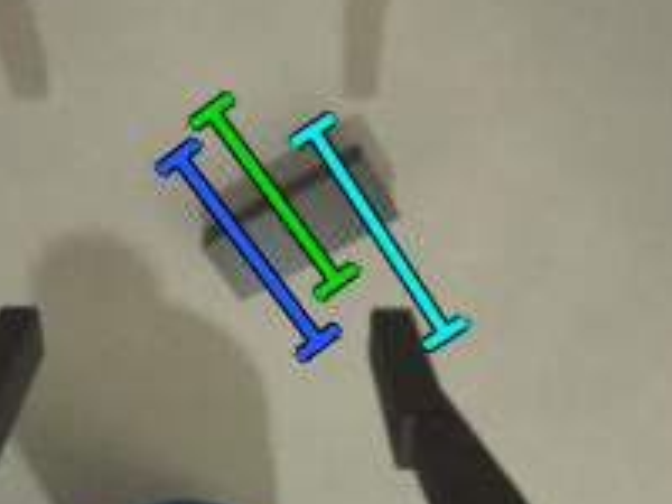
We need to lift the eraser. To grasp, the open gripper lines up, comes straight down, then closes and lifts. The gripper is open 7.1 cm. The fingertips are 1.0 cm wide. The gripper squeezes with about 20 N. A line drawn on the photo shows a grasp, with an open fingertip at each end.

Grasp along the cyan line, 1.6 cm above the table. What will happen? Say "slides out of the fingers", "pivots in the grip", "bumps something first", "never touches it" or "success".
never touches it
